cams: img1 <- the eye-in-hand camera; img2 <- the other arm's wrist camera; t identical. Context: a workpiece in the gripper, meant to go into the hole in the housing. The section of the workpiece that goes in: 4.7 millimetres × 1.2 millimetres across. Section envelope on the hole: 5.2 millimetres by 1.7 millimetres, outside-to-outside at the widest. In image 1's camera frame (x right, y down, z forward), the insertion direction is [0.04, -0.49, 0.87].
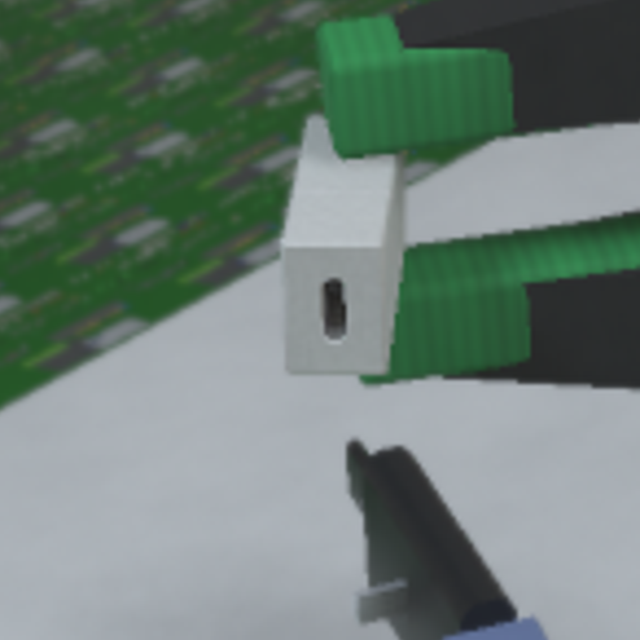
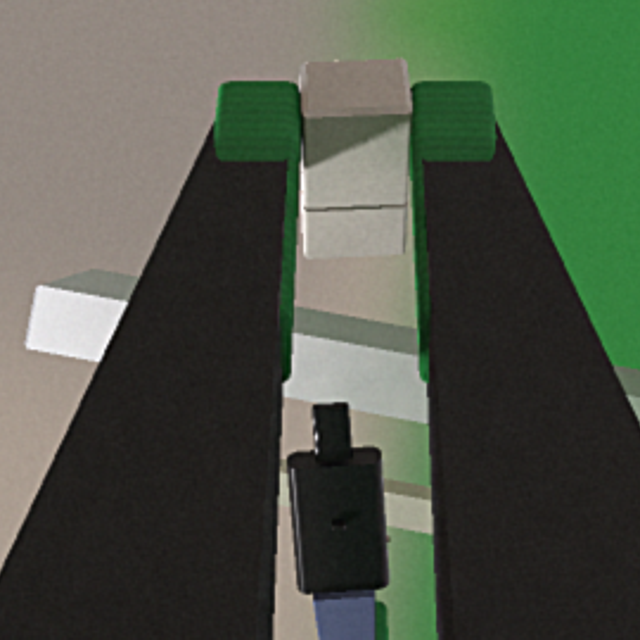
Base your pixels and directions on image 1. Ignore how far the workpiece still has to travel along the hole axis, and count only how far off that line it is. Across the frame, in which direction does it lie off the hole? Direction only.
right

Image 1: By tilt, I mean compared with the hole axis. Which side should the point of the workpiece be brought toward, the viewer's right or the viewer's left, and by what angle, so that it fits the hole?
The viewer's right, 23°

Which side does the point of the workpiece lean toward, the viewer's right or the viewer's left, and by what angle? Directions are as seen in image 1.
The viewer's left, 23°

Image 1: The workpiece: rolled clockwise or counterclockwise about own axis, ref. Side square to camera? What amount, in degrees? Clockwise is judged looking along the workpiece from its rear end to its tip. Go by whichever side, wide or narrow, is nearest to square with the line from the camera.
Clockwise, 24 degrees

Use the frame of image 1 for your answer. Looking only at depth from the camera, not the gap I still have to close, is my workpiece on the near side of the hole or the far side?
It's on the near side.

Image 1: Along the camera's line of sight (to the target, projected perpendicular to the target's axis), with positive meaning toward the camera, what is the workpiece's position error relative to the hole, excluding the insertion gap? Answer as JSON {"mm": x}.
{"mm": 3}

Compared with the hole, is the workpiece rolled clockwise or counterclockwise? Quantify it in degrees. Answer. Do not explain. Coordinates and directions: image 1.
Counterclockwise, 2 degrees
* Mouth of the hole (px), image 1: (334, 310)
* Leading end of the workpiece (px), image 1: (354, 466)
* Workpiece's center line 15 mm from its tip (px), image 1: (430, 584)
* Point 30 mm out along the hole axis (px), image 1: (298, 512)
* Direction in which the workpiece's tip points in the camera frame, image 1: [-0.35, -0.50, 0.79]
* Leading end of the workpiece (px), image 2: (330, 405)
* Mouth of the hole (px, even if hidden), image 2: (352, 231)
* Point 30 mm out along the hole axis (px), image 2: (349, 385)
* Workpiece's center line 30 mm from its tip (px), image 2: (345, 608)
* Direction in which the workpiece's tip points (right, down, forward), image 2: [-0.06, -0.95, -0.32]
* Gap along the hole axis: 28 mm
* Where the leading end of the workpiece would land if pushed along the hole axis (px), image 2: (331, 259)
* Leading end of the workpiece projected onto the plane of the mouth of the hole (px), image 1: (383, 279)

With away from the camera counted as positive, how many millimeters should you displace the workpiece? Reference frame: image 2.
4 mm
